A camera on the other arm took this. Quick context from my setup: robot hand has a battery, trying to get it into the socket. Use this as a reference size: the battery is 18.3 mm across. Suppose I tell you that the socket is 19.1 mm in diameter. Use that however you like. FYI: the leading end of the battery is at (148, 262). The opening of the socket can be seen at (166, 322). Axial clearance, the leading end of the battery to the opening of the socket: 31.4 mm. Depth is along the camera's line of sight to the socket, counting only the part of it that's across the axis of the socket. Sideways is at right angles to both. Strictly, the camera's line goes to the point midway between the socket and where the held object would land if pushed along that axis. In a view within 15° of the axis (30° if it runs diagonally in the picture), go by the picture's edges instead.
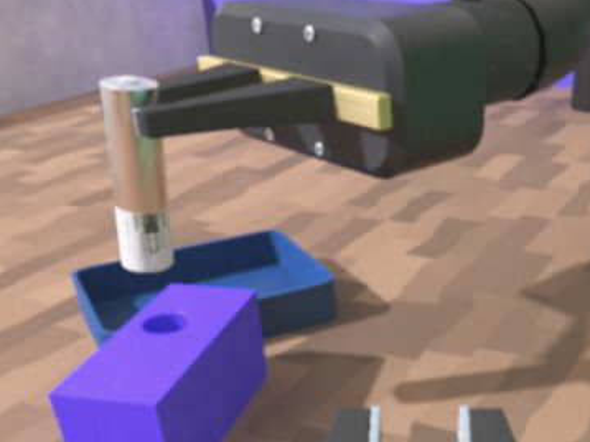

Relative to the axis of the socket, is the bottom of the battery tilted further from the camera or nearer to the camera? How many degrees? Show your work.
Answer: If it were straight, the battery would be seen about 69° from end-on
It's seen about 66° from end-on
Its upper end leans 69 - 66 = 3° nearer to the camera, so its bottom points further from the camera
Final answer: further, 3°
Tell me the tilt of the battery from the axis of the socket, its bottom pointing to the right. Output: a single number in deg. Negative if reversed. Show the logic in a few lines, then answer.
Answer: Bottom at (148, 262)
50 mm back along its center line: (133, 128)
If it were straight, that would be at (118, 127)
The difference has a component of 15.3 px to the right
At about 3.06 px/mm, that's 15.3 / 3.06 = 5.0 mm
Its upper end leans asin(5.0 / 50) = 6° that way, so its bottom points to the left
Final answer: -6
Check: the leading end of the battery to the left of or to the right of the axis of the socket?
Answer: left
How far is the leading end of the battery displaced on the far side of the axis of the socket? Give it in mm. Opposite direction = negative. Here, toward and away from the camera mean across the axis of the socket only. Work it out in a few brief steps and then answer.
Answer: Bottom at (148, 262), socket at (166, 322)
Gap along the axis ≈ 31.4 mm
Pushed straight in, it lands at (164, 335)
Its miss has a component of 12.5 px nearer to the camera
Scale that way ≈ 1.09 px/mm
Offset = 12.5 / 1.09 = 11.5 mm
Final answer: -11.5
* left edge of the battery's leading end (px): (122, 264)
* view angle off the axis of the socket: 64°
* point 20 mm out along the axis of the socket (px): (156, 278)
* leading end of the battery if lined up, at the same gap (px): (150, 251)
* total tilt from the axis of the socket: 6°
